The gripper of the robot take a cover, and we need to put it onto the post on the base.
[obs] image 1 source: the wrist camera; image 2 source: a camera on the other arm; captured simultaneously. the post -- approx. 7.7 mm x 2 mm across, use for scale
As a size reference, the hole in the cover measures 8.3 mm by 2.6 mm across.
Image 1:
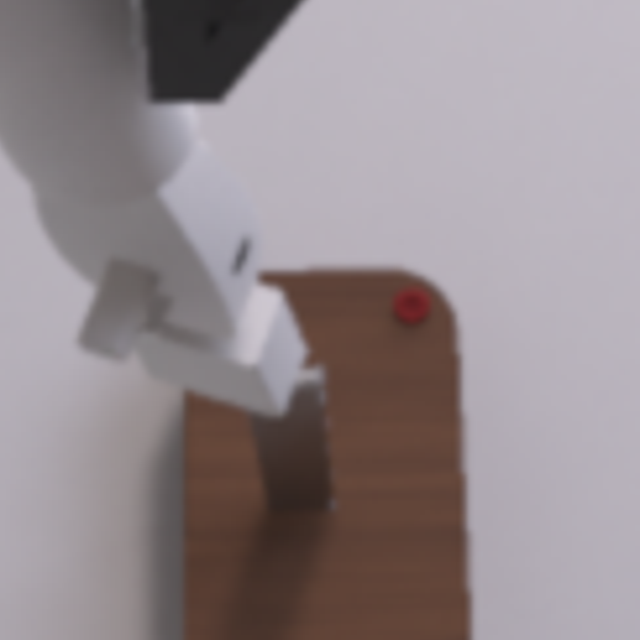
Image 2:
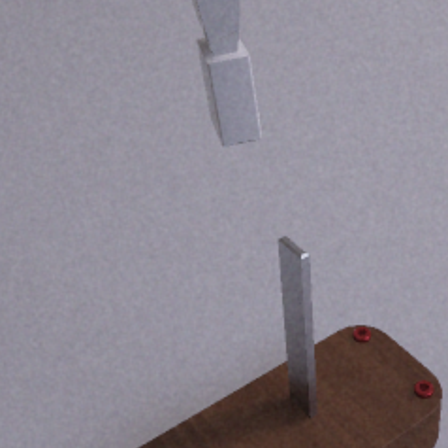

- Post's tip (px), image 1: (282, 376)
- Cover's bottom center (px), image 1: (228, 363)
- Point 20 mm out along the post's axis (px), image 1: (271, 306)
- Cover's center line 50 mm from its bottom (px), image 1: (100, 129)
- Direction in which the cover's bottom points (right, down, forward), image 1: [0.18, 0.37, 0.91]
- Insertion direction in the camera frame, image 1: [0.08, 0.38, 0.92]
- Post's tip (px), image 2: (293, 245)
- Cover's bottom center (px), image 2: (235, 128)
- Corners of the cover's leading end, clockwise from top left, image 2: (210, 118), (247, 110), (262, 139), (222, 148)
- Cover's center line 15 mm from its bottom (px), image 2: (221, 43)
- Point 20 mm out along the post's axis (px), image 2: (287, 155)
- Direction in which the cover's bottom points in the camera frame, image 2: [0.09, 0.86, 0.49]
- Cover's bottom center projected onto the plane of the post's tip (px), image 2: (248, 252)
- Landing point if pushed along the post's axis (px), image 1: (247, 453)

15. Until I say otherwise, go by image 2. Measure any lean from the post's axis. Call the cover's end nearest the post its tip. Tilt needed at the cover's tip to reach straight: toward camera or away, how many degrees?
Away, 5°

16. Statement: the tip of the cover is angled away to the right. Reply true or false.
true

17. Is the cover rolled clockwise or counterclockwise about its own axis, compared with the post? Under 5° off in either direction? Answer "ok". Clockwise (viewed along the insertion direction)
Clockwise

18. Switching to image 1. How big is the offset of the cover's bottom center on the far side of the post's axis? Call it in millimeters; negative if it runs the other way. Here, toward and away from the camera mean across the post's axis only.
-7.1

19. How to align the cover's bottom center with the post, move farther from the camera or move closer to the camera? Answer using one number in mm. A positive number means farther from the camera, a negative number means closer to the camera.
7.1
